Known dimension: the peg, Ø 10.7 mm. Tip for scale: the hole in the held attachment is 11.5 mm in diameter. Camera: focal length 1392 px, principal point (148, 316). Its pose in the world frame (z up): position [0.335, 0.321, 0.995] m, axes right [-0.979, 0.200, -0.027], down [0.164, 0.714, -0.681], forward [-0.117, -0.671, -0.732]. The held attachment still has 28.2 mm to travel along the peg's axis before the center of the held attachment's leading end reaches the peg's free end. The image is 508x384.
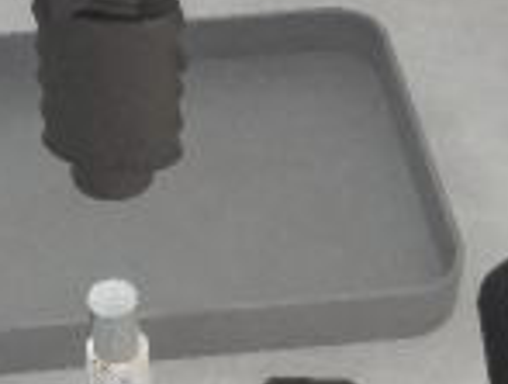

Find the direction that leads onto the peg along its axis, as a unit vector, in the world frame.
[-0.03, -0.07, -1.00]
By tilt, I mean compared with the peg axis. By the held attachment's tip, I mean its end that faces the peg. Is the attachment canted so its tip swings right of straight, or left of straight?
Left
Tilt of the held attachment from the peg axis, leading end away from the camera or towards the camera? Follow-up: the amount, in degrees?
towards, 4°
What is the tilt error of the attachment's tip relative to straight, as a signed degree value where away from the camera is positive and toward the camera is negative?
-4°
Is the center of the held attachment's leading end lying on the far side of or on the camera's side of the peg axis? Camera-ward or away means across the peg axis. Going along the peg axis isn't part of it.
far side
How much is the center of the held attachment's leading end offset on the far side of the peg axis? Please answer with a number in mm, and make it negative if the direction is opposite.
9.1
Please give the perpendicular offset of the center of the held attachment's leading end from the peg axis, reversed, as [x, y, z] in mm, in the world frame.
[3.5, 8.7, -0.7]
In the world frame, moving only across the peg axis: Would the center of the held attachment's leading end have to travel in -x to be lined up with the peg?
no
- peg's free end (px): (112, 298)
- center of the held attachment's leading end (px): (113, 174)
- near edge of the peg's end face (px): (114, 317)
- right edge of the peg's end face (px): (137, 295)
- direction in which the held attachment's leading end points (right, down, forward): [0.01, 0.68, 0.73]
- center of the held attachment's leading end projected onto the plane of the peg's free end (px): (120, 265)
